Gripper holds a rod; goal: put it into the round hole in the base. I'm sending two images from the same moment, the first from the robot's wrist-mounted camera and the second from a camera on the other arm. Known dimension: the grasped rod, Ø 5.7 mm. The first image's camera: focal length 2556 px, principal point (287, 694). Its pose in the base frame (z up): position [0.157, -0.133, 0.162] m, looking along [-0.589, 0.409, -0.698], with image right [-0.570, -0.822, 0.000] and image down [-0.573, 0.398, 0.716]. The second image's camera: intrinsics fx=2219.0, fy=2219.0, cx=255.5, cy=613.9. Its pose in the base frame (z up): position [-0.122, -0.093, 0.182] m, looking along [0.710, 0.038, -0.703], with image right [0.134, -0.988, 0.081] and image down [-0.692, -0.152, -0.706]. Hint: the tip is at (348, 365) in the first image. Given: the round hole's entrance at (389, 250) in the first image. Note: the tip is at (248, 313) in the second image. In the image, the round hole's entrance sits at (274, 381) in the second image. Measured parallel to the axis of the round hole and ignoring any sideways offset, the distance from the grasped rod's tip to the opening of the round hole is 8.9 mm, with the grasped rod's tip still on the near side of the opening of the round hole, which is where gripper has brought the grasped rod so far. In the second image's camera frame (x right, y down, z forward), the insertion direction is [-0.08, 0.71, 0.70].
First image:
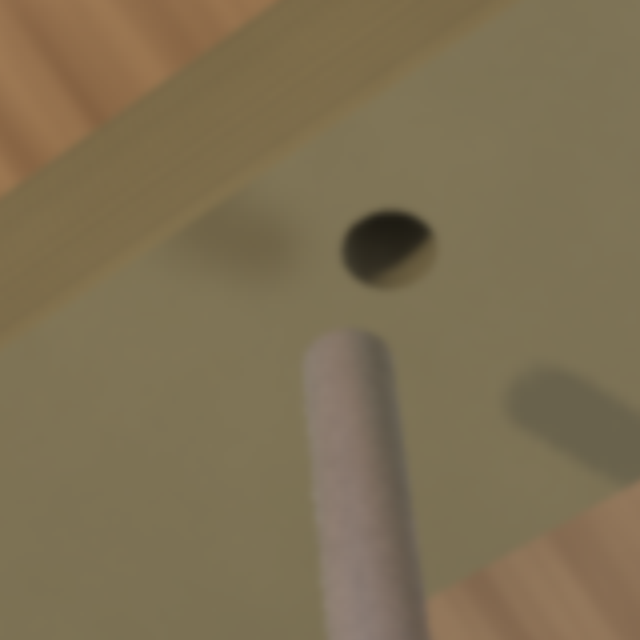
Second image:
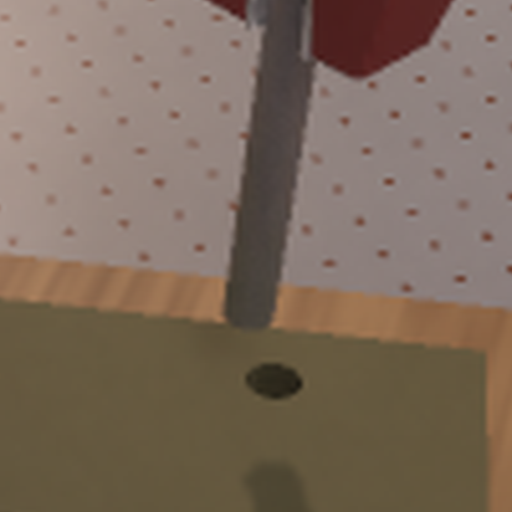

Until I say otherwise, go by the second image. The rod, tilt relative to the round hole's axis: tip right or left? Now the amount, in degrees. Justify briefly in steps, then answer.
Tip at (248, 313)
30 mm back along its center line: (284, 78)
If it were straight, that would be at (272, 72)
The difference has a component of 13.4 px right
At about 10.07 px/mm, that's 13.4 / 10.07 = 1.3 mm
Its rear end leans asin(1.3 / 30) = 2° that way, so its tip points left
Answer: left, 2°

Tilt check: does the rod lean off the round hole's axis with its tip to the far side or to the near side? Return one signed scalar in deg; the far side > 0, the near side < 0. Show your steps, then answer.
If it were straight, the rod would be seen about 53° from end-on
It's seen about 51° from end-on
Its rear end leans 53 - 51 = 2° to the near side, so its tip points to the far side
Answer: 2
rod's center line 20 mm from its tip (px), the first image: (372, 582)
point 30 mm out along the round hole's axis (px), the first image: (404, 567)
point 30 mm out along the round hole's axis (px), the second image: (299, 152)
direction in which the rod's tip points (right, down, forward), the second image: [-0.12, 0.68, 0.72]
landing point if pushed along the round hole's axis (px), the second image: (241, 377)
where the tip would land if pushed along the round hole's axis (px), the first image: (345, 279)
